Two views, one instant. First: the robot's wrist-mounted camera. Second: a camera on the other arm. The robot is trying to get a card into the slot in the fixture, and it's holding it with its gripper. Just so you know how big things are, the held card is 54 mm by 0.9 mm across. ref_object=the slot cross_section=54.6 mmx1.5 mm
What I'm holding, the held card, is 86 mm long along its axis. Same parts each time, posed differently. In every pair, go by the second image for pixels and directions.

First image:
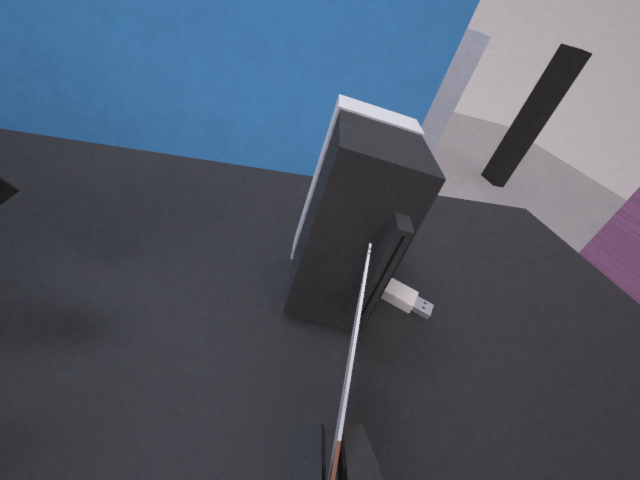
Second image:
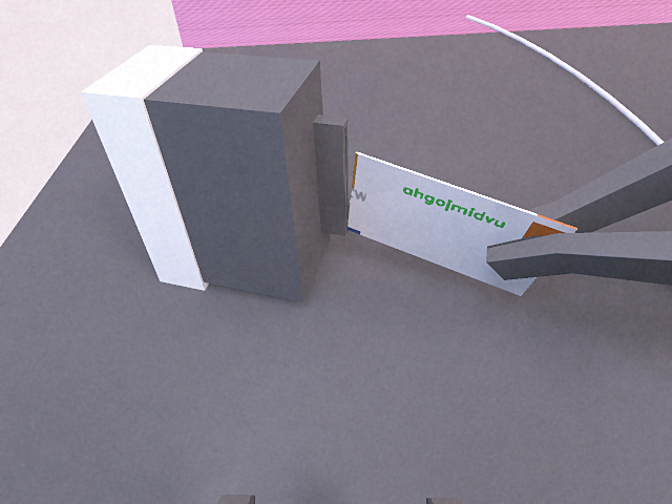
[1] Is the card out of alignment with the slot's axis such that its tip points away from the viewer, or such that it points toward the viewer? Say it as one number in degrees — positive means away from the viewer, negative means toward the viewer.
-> -1

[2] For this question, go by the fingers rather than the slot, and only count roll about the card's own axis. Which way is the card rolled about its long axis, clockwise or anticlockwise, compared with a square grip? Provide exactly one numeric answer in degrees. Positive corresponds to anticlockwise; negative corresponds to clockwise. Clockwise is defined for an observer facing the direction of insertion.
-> -2
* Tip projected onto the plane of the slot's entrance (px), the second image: [342, 193]

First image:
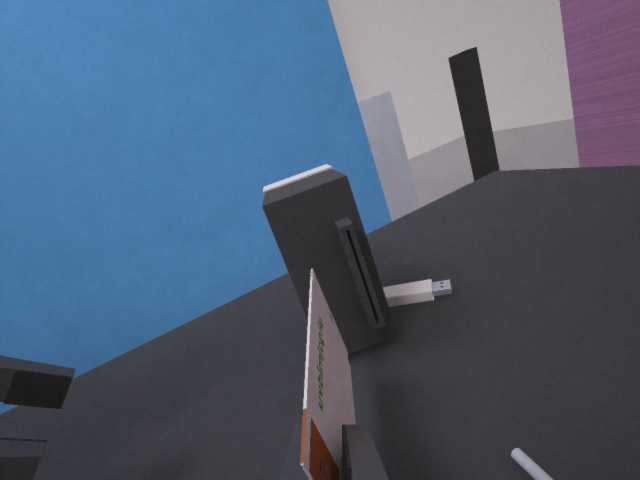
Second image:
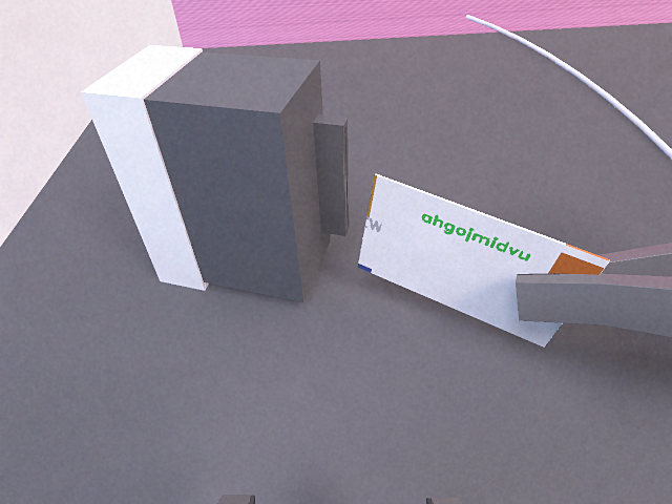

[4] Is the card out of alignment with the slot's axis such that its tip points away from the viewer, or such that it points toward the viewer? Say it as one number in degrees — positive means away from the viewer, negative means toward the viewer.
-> 3

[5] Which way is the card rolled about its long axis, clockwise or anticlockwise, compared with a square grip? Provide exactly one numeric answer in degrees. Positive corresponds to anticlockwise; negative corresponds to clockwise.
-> 20
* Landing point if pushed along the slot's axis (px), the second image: [334, 220]

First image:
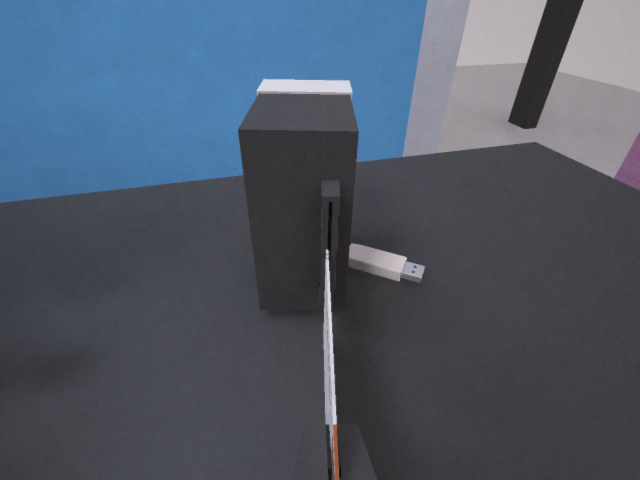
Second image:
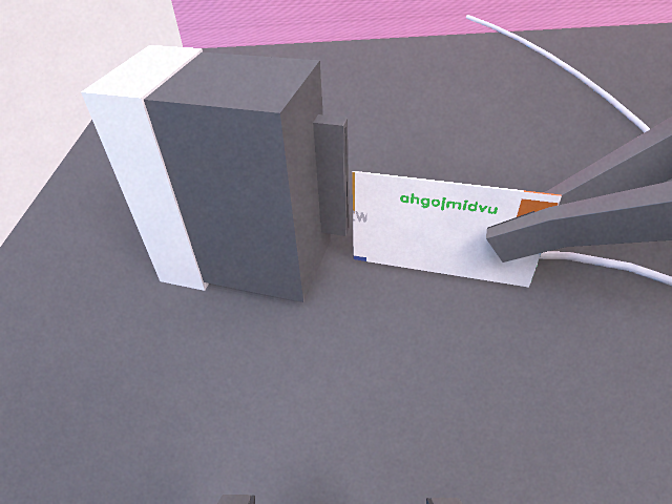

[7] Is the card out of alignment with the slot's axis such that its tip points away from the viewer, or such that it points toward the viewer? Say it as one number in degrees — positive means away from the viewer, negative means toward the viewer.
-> -1

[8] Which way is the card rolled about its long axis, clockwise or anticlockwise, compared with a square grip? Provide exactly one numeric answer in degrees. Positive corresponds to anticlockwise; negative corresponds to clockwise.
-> 0
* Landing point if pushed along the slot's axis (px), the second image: [347, 217]

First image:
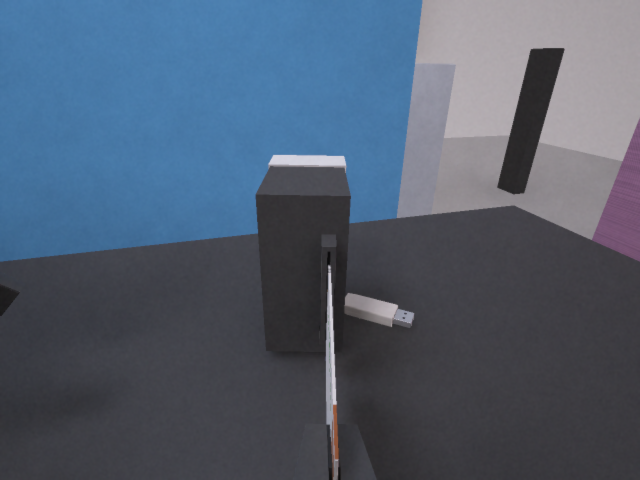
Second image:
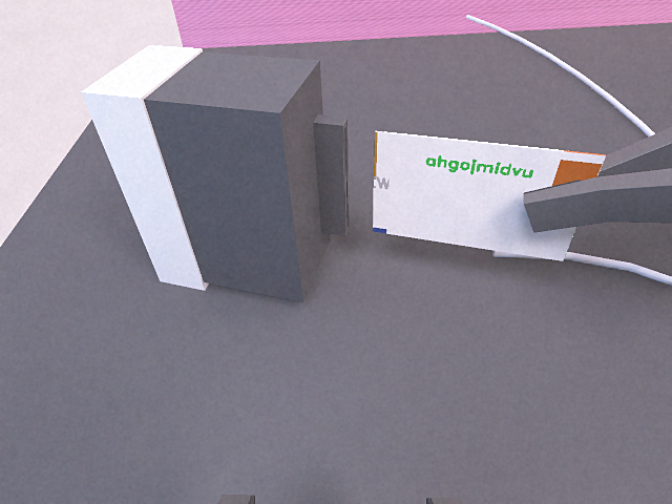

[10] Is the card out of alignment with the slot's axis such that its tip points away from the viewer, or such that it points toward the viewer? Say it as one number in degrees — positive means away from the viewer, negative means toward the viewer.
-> 0

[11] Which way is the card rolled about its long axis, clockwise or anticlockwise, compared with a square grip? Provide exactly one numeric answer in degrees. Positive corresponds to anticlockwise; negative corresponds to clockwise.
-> 0
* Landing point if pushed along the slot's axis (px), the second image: [346, 181]

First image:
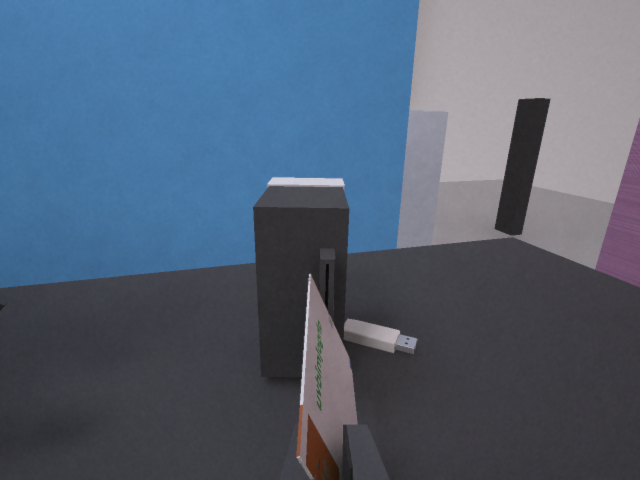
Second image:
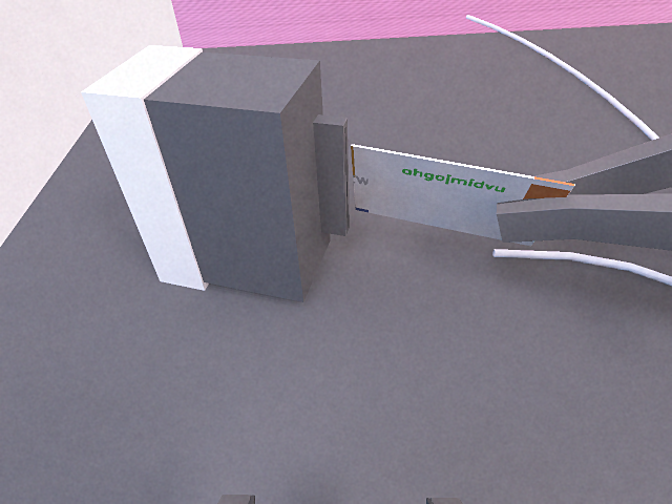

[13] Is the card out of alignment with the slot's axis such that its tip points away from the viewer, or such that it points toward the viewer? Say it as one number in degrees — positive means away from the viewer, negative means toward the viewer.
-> -2

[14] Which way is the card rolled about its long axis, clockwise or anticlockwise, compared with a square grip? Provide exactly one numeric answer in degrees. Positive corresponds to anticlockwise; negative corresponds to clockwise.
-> 22
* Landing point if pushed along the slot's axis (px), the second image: [348, 179]

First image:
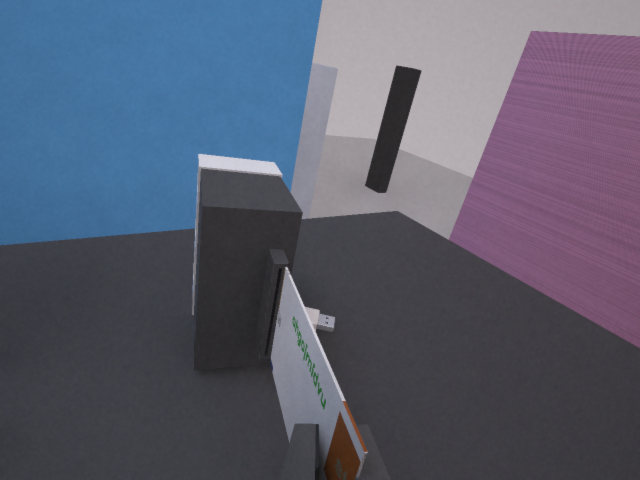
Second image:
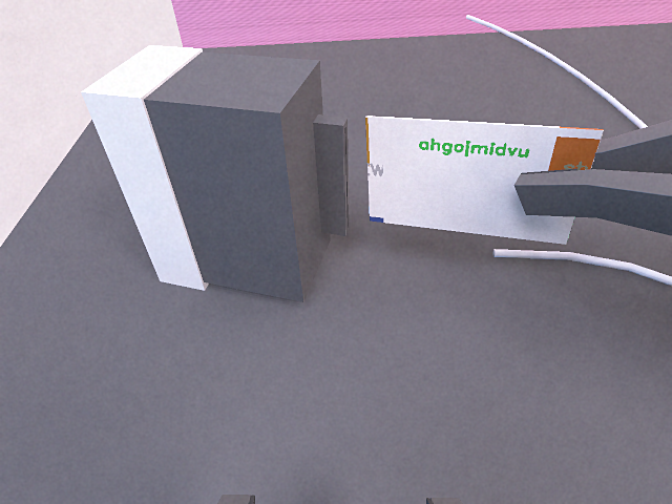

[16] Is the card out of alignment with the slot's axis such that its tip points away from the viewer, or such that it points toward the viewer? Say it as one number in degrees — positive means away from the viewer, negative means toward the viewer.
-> 2

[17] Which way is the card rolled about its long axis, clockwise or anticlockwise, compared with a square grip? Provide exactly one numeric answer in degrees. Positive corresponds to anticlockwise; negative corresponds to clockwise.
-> -10
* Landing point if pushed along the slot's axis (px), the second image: [346, 170]
